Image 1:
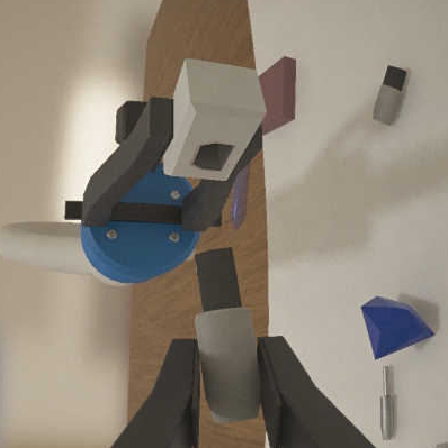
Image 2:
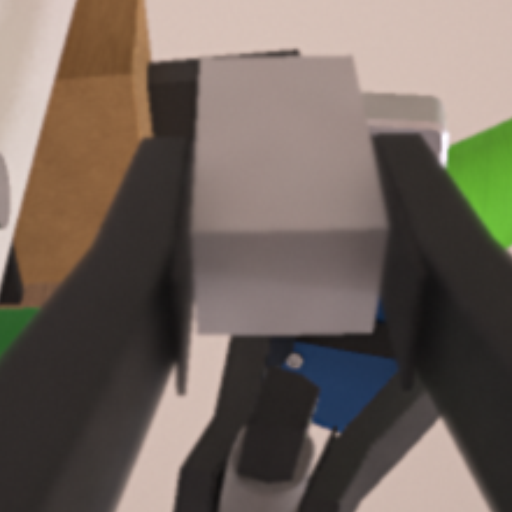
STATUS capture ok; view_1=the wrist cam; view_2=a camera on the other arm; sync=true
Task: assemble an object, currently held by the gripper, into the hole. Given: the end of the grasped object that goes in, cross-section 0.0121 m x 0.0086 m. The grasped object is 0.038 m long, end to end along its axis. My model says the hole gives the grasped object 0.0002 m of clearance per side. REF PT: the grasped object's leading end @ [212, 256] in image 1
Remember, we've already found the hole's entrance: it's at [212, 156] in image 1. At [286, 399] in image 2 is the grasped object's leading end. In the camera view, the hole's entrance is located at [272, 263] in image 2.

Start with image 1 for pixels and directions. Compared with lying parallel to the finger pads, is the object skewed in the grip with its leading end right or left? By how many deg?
Left, 7°
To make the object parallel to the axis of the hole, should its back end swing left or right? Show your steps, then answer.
Leading end at [212, 256]
30 mm back along its center line: [231, 382]
If it were straight, that would be at [221, 383]
The difference has a component of 9.9 px right
At about 4.44 px/mm, that's 9.9 / 4.44 = 2.2 mm
Its back end leans asin(2.2 / 30) = 4° that way, so its leading end points left
Final answer: Left
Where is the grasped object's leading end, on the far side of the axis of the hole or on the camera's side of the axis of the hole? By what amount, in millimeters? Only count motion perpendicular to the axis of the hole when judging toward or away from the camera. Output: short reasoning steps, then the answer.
Leading end at [212, 256], hole at [212, 156]
Gap along the axis ≈ 30.3 mm
Pushed straight in, it lands at [202, 153]
Its miss has a component of 4.1 px towards the camera
Scale that way ≈ 2.14 px/mm
Offset = 4.1 / 2.14 = 1.9 mm
Final answer: Camera's side, 1.9 mm
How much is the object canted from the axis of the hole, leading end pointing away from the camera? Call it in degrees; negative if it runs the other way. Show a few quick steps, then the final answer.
If it were straight, the object would be seen about 68° from end-on
It's seen about 75° from end-on
Its back end leans 75 - 68 = 7° away from the camera, so its leading end points towards the camera
Final answer: -7
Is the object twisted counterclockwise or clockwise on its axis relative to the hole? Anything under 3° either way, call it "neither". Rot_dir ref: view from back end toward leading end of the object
Counterclockwise
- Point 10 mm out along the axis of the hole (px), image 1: [215, 187]
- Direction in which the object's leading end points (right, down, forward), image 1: [-0.13, -0.98, 0.16]
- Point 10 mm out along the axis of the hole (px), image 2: [270, 316]
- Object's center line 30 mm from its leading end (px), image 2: [259, 509]
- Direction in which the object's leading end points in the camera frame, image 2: [0.05, -0.88, -0.47]
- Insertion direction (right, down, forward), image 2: [-0.07, -0.84, -0.54]
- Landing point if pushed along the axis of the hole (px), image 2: [296, 257]
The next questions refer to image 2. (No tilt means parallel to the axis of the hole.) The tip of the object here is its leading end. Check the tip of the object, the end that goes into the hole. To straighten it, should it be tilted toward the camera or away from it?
Toward the camera
